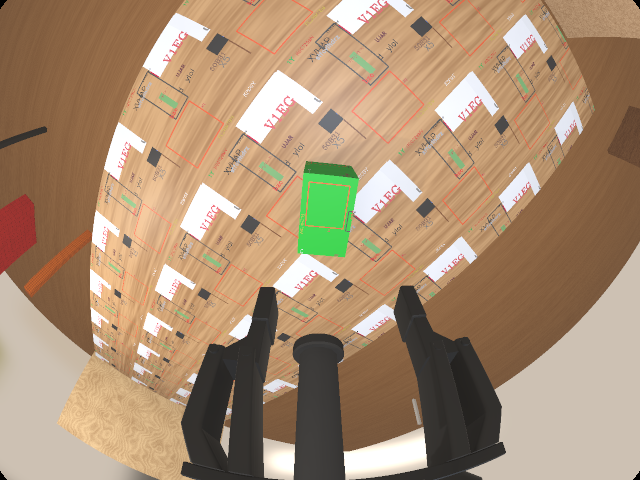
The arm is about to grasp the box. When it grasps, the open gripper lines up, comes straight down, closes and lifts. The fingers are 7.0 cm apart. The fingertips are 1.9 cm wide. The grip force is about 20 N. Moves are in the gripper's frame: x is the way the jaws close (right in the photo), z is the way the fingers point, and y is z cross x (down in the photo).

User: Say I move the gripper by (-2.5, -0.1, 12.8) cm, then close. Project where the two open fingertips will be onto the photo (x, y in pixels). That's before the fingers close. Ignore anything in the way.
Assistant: (270, 211) and (338, 211)

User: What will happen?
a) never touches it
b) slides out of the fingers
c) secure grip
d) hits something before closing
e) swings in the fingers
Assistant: d
